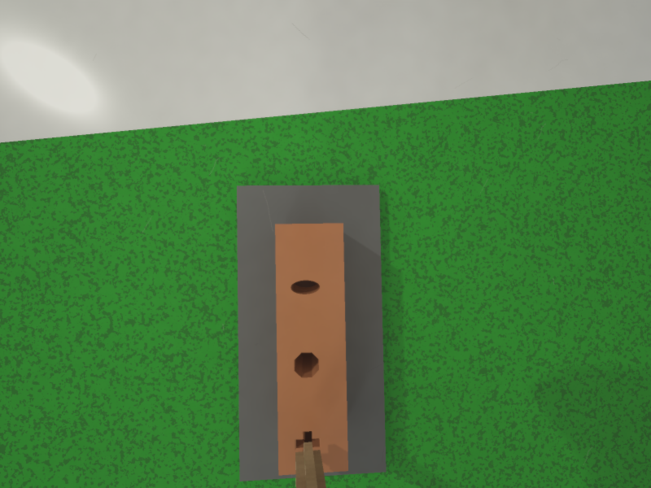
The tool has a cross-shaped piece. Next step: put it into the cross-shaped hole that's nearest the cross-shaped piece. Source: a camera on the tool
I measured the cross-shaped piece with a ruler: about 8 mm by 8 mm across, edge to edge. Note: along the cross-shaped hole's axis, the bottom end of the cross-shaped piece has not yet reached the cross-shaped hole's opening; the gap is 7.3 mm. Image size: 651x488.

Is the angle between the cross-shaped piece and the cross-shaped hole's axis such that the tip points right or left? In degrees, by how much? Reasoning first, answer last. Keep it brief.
Tip at [307, 455]
10 mm back along its center line: [310, 479]
If it were straight, that would be at [307, 481]
The difference has a component of 2.6 px right
At about 3.51 px/mm, that's 2.6 / 3.51 = 0.7 mm
Its rear end leans asin(0.7 / 10) = 4° that way, so its tip points left
=> 4° left
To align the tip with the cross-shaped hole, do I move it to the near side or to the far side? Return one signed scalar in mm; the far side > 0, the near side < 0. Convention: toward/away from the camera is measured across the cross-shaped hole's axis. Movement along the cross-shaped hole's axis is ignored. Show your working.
Tip at [307, 455], cross-shaped hole at [307, 444]
Gap along the axis ≈ 7.3 mm
Pushed straight in, it lands at [308, 439]
Its miss has a component of 4.8 px to the near side
Scale that way ≈ 2.92 px/mm
Offset = 4.8 / 2.92 = 1.6 mm
=> +1.6
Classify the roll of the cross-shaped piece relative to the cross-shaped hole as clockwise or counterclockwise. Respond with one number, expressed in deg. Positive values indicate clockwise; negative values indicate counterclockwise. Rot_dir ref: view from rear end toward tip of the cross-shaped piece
+1
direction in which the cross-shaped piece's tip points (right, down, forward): [-0.13, 0.08, 0.99]
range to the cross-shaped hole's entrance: 11.7 cm
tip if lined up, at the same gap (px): [307, 460]
